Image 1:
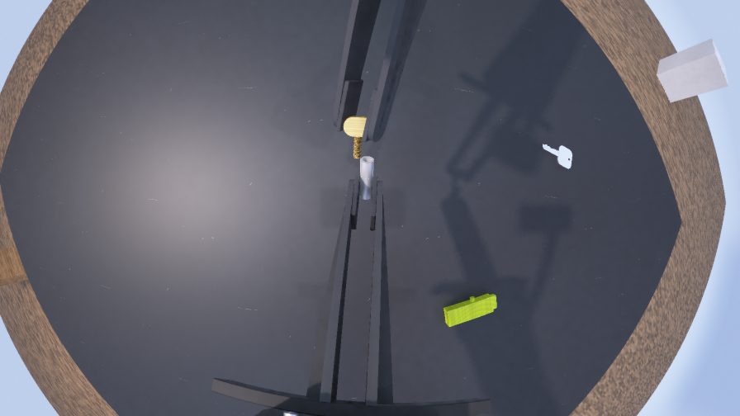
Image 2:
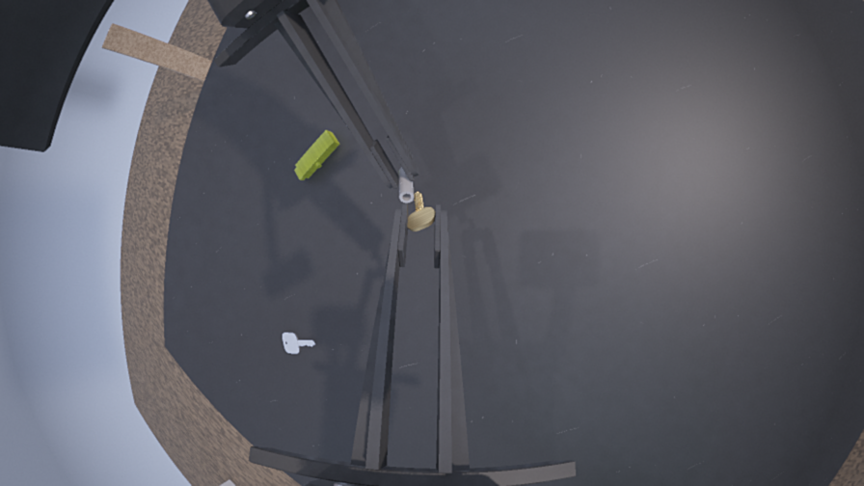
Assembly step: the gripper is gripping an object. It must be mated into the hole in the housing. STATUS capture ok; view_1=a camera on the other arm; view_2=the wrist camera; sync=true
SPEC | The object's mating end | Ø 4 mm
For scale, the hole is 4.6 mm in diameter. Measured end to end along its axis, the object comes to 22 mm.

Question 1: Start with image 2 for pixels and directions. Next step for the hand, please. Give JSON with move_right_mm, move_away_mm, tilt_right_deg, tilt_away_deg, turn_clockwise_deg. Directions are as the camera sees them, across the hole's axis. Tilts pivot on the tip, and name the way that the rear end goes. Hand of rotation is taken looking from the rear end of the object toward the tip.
{"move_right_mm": -5.5, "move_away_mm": 0.9, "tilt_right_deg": -1, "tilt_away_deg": -5, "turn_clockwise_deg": 0}
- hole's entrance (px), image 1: [367, 159]
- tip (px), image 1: [357, 157]
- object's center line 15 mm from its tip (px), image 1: [358, 130]
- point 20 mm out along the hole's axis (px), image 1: [368, 124]
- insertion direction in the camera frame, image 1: [-0.04, 0.76, 0.65]
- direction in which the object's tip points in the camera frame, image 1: [-0.06, 0.82, 0.58]
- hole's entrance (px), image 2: [406, 197]
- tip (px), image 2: [417, 195]
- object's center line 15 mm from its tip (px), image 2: [420, 216]
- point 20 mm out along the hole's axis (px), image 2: [408, 223]
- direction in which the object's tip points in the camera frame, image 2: [-0.13, -0.76, 0.63]
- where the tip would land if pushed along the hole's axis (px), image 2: [417, 194]
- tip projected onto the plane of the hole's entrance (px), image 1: [357, 157]
